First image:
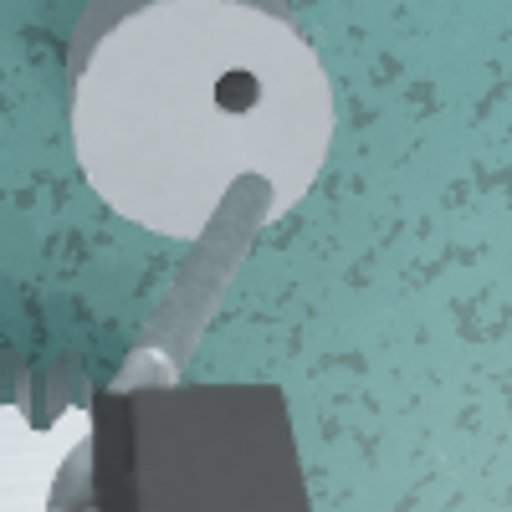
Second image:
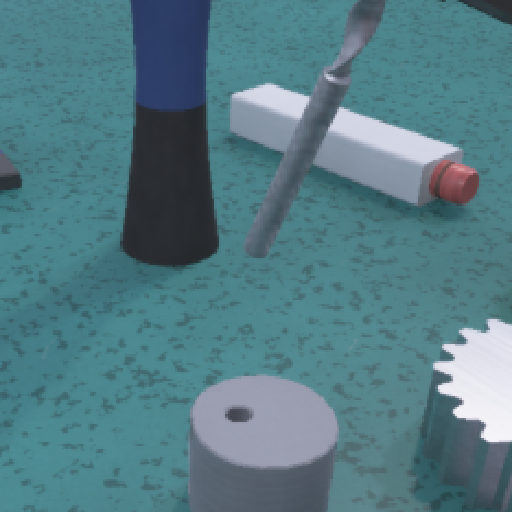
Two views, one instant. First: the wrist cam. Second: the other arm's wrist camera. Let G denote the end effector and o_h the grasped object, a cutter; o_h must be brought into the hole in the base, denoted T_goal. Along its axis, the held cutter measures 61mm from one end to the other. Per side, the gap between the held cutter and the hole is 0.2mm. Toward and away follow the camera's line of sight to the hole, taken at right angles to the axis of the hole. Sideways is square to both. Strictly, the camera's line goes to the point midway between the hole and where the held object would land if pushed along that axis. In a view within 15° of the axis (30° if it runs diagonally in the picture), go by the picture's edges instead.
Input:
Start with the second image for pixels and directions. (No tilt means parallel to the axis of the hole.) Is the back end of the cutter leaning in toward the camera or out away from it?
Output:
toward

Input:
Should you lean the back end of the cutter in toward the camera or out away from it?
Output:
away

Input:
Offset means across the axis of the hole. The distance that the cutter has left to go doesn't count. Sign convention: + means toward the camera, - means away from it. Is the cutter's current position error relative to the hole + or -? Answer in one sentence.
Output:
The error is +.

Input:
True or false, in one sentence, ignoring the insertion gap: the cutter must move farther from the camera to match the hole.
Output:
True, it must move farther from the camera.

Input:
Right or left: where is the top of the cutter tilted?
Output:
right

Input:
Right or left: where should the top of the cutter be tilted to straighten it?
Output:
left

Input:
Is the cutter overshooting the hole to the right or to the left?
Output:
right

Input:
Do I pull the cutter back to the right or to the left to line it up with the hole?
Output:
left
